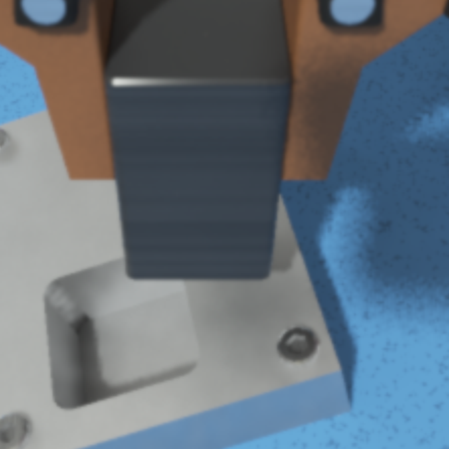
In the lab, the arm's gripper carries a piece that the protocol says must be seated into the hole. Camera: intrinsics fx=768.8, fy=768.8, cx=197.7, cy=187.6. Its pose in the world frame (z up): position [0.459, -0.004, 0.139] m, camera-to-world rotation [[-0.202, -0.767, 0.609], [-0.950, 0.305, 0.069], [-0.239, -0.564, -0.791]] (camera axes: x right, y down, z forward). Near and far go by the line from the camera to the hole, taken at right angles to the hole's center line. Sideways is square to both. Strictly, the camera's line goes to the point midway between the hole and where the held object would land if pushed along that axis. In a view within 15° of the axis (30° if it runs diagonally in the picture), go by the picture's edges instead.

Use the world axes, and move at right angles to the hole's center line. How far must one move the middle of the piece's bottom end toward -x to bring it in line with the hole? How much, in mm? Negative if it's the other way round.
4.3

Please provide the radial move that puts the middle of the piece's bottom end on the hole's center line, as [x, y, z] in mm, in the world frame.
[-4.3, 20.0, 0.0]

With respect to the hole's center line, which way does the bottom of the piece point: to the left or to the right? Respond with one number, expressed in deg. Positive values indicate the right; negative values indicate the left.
-16

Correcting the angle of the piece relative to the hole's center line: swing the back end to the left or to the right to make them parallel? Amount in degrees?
16° left

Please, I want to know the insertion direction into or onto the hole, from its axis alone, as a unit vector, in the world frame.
[0.00, 0.00, -1.00]

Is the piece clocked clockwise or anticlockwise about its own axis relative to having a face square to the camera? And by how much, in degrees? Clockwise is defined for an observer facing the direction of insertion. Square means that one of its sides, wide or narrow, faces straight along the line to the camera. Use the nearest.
0°

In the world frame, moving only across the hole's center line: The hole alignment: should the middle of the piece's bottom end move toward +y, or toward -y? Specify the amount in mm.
20.0 mm +y

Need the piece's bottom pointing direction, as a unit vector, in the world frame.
[-0.08, 0.26, -0.96]

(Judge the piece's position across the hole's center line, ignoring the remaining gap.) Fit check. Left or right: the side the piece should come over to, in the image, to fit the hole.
Left

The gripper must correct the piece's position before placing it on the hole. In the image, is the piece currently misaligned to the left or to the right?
To the right

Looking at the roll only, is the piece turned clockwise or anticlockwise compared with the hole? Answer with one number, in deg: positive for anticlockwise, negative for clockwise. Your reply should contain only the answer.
-11

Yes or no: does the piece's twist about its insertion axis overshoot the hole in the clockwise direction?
Yes
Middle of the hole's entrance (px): (117, 323)
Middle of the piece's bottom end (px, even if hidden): (198, 225)
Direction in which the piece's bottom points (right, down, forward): [0.00, 0.69, 0.73]
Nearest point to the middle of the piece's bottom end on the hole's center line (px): (87, 283)
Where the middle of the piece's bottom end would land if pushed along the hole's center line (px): (218, 270)
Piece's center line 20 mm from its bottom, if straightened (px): (165, 153)
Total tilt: 16°
